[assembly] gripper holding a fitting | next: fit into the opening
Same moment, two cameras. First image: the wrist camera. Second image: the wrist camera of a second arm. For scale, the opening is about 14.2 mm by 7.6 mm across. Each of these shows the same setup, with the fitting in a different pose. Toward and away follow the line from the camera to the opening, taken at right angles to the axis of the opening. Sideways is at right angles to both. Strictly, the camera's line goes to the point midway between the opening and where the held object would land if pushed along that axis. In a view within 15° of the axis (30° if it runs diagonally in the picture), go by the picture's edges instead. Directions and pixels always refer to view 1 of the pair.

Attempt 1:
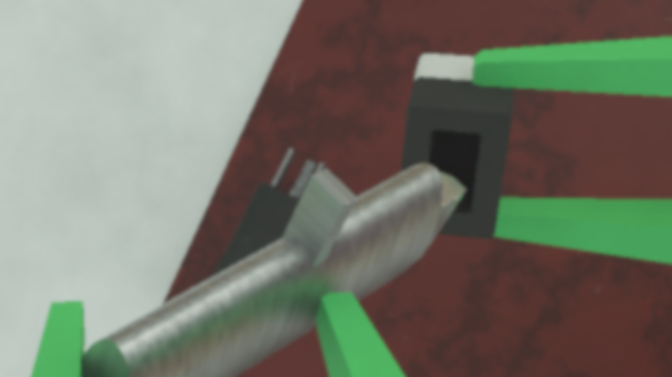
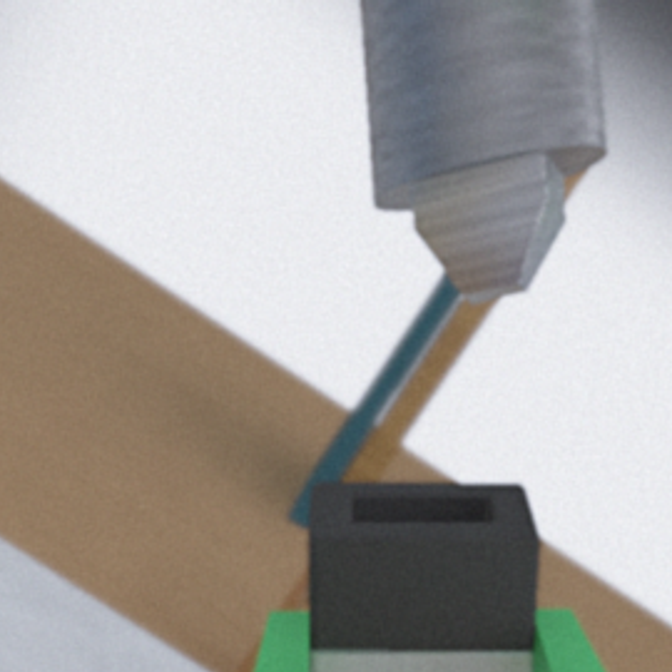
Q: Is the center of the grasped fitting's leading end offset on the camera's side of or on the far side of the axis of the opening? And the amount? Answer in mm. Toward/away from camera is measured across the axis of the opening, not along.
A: Camera's side, 6.5 mm
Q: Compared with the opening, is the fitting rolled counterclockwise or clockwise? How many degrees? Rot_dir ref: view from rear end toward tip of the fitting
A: Clockwise, 24°
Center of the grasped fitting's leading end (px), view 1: (451, 196)
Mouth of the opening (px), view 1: (451, 173)
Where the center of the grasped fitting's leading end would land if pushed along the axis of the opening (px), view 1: (460, 136)

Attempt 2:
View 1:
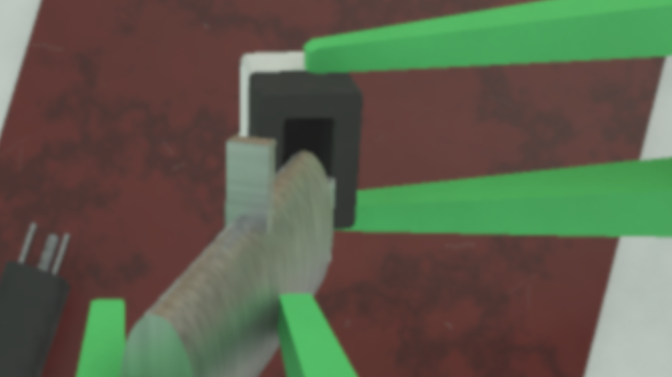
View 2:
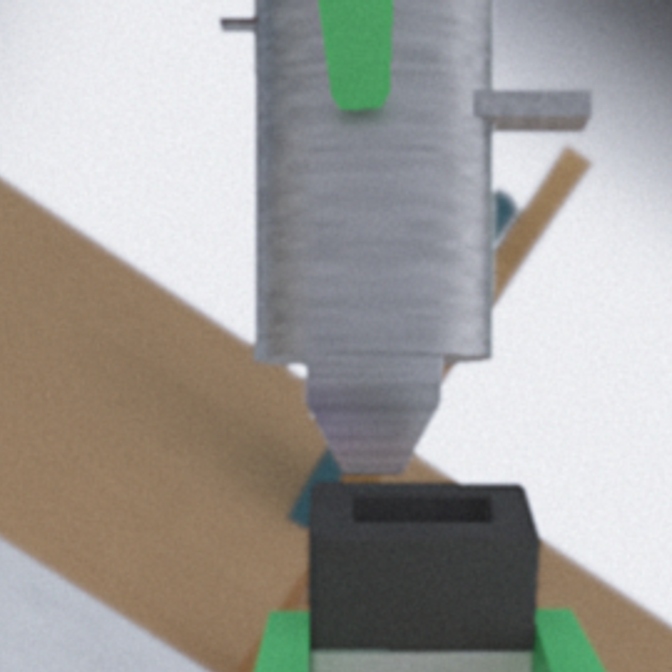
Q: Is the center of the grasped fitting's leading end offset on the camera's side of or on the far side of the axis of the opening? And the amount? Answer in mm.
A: Far side, 5.2 mm
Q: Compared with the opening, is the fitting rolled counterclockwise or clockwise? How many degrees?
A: 0°
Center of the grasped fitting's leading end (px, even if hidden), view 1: (323, 202)
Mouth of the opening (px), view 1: (307, 163)
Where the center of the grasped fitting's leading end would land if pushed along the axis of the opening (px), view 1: (318, 192)

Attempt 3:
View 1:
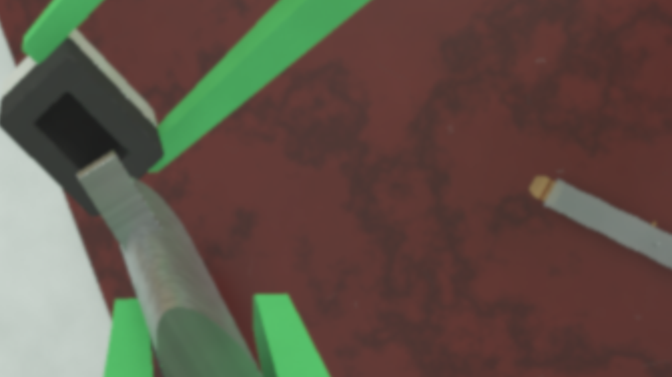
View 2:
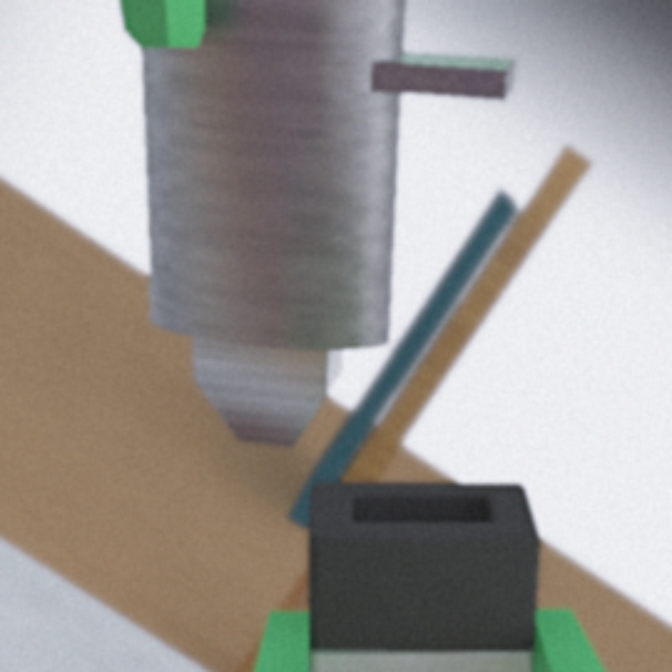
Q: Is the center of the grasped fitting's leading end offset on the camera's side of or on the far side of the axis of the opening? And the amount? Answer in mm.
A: Far side, 12.8 mm
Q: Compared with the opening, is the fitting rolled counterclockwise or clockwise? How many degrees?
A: Clockwise, 12°
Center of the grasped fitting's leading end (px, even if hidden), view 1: (148, 222)
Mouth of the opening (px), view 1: (81, 139)
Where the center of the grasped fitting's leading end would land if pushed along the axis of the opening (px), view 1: (144, 206)

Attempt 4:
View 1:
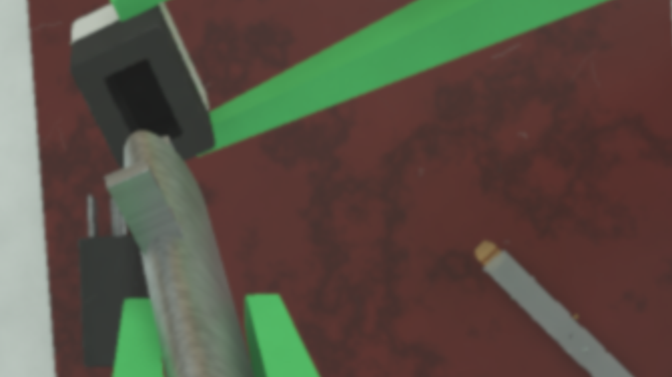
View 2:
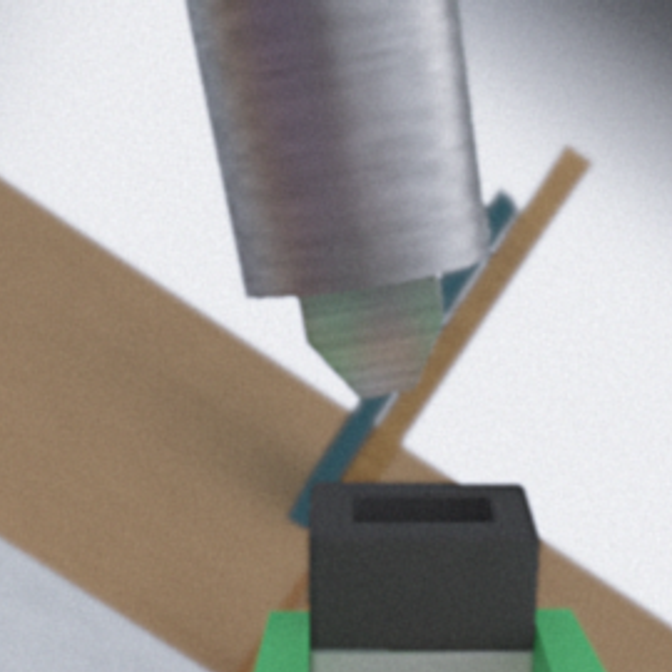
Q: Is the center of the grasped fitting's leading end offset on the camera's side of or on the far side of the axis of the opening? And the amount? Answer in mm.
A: Far side, 3.5 mm
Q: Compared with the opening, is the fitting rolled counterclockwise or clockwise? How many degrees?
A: Clockwise, 1°
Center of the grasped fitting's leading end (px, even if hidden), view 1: (157, 156)
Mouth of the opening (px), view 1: (144, 107)
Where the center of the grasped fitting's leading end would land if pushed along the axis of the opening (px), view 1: (155, 127)
